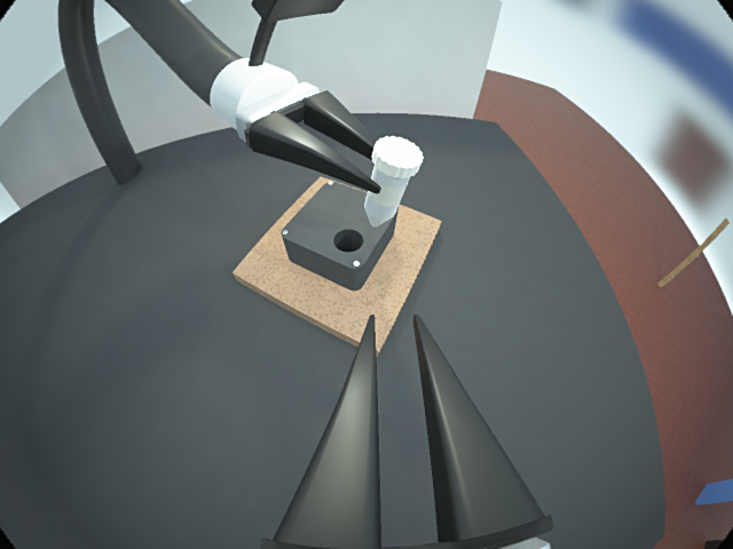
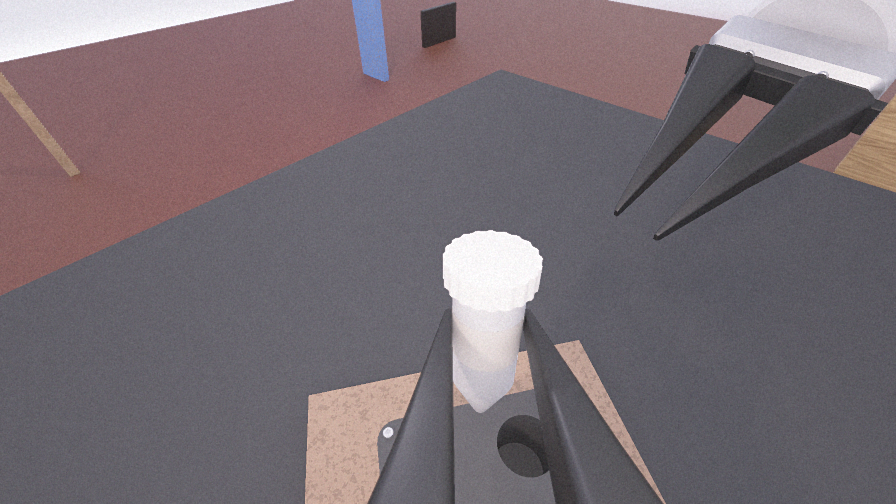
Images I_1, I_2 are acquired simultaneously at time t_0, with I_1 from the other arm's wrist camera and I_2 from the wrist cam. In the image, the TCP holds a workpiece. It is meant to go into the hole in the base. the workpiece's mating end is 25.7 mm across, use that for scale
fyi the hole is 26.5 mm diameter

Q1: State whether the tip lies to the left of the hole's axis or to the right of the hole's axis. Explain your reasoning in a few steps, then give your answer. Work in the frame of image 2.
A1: Tip at x=480, y=406, hole at x=526, y=444
Gap along the axis ≈ 12.6 mm
Pushed straight in, it lands at x=478, y=417
Its miss has a component of 52.7 px to the left
Scale that way ≈ 2.26 px/mm
Offset = 52.7 / 2.26 = 23.3 mm
=> Left

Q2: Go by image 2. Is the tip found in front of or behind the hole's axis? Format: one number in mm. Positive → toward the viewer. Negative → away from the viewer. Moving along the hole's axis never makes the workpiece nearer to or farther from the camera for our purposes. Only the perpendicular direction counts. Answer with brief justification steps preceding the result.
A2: Image 2: tip at x=480, y=406, hole at x=526, y=444
Image 1: tip at x=374, y=224, hole at x=348, y=240
Let g be the gap along the axis, d the offset away from image 2's camera, and s the offset to the right in image 2
s ≈ -23.4 mm
In image 2 it looks 5.1 mm out along the axis: 0.36 g + 0.92 d + 0.15 s = 5.1
In image 1 it looks 13.6 mm out along the axis: 0.64 g - 0.68 d - 0.37 s = 13.6
Solving: g = 12.5 mm, d = 4.5 mm
=> -4.5

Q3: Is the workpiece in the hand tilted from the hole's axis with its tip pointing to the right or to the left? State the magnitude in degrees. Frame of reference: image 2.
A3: Right, 3 deg

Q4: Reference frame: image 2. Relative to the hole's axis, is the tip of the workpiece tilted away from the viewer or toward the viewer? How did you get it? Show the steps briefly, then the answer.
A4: If it were straight, the workpiece would be seen about 24° from end-on
It's seen about 34° from end-on
Its upper end leans 34 - 24 = 10° away from the viewer, so its tip points toward the viewer
=> Toward
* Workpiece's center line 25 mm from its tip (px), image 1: x=380, y=206
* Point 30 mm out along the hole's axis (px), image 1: x=348, y=216
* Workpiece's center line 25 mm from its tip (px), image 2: x=483, y=370
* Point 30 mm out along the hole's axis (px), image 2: x=536, y=417
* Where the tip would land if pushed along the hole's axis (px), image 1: x=373, y=233
